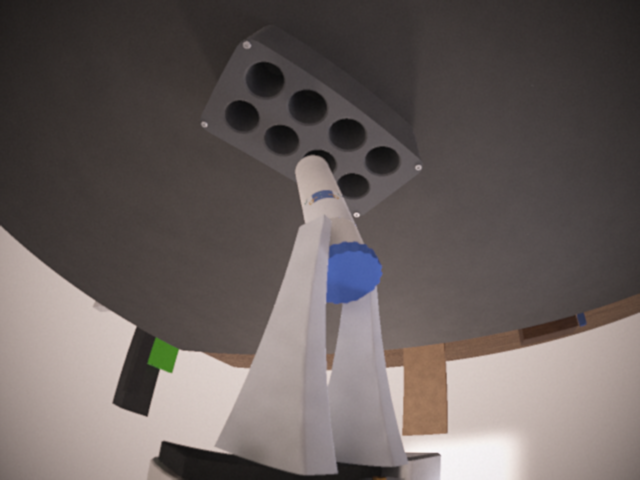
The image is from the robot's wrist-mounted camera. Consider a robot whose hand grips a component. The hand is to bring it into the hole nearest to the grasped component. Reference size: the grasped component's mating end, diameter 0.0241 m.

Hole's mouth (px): (318, 164)
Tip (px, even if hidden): (312, 170)
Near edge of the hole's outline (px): (321, 150)
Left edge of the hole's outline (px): (301, 161)
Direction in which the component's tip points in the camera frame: [-0.15, -0.59, 0.79]
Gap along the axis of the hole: 20.9 mm
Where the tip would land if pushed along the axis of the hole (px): (315, 154)

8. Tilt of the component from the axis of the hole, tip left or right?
Left

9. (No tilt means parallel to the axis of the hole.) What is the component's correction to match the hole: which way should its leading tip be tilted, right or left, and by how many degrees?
Right, 12 degrees

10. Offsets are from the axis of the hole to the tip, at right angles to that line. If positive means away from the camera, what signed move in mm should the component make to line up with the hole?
+9.1 mm

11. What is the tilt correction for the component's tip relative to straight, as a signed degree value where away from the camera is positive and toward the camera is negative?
-17°

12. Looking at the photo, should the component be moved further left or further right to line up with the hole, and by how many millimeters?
Further right, 3.9 mm

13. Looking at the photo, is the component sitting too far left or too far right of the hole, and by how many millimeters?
Too far left, 3.9 mm
